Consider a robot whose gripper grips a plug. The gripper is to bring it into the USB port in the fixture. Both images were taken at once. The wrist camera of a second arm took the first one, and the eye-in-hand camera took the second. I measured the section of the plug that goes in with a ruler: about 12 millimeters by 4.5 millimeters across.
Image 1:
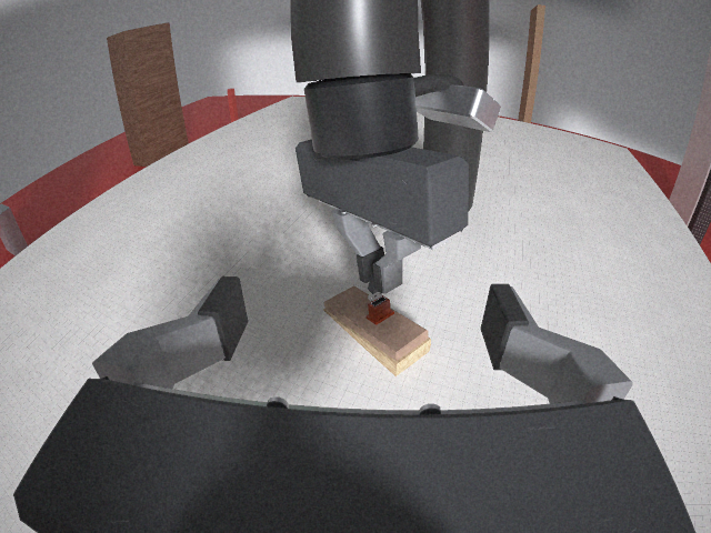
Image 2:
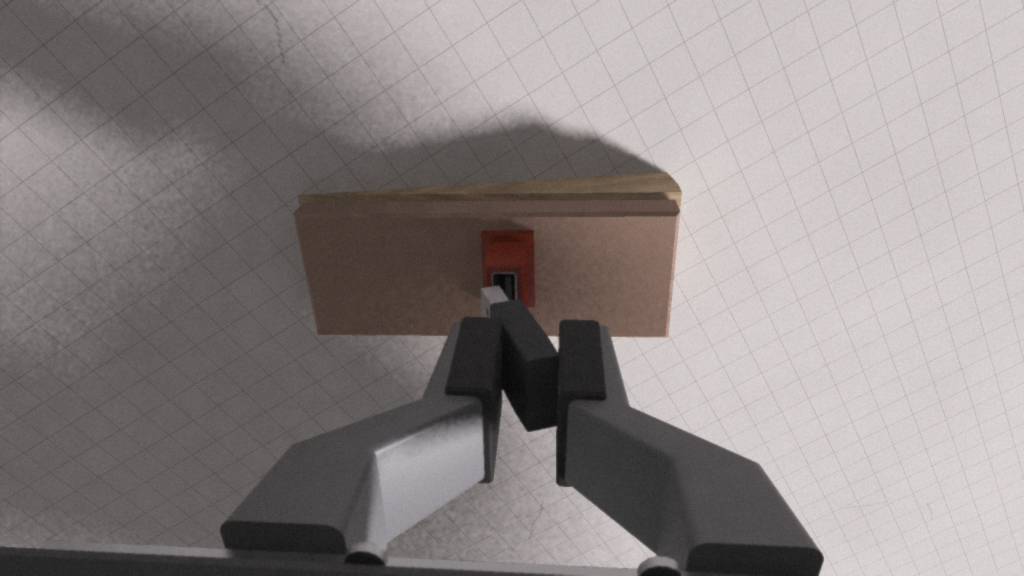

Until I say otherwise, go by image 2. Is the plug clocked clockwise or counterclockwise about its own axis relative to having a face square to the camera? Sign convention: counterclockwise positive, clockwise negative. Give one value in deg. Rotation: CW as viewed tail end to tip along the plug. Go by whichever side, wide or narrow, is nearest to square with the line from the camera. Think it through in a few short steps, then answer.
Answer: Across its tip, its midline runs from (481,311) to (499,308)
Square to the camera, that would run from (482,314) to (498,304)
So it's rolled about 26° clockwise
Answer: -26

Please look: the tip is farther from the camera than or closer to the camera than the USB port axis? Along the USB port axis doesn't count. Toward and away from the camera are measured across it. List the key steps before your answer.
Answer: Image 2: tip at (490,309), USB port at (504,297)
Image 1: tip at (374,297), USB port at (378,301)
Let g be the gap along the axis, d the offset away from image 2's camera, and s the offset to the right in image 2
s ≈ -2.8 mm
In image 2 it looks 3.3 mm out along the axis: 0.49 g + 0.87 d + 0.02 s = 3.3
In image 1 it looks 3.7 mm out along the axis: 0.8 g - 0.28 d - 0.53 s = 3.7
Solving: g = 3.4 mm, d = 1.9 mm
Answer: farther

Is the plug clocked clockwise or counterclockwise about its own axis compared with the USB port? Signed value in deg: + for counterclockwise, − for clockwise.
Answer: -2

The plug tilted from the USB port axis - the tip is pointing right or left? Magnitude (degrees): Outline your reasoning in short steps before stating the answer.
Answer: Tip at (490,309)
30 mm back along its center line: (533,378)
If it were straight, that would be at (476,389)
The difference has a component of 54.8 px right
At about 5.21 px/mm, that's 54.8 / 5.21 = 10.5 mm
Its tail end leans asin(10.5 / 30) = 20° that way, so its tip points left
Answer: left, 20°

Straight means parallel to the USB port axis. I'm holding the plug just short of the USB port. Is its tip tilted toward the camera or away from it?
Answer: Away from the camera.

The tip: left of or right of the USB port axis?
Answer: left
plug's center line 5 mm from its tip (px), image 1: (376,293)
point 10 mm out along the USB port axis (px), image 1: (378,291)
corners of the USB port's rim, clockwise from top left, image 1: (371,303), (382,296), (386,299), (375,306)
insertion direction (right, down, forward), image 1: [0.11, 0.86, 0.51]
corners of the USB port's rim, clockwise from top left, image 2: (492,273), (514,273), (516,320), (495,320)
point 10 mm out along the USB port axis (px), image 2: (501,319)
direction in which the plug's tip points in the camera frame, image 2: [-0.30, -0.41, 0.86]
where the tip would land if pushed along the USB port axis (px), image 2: (491,302)
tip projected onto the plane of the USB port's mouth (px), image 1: (375,300)
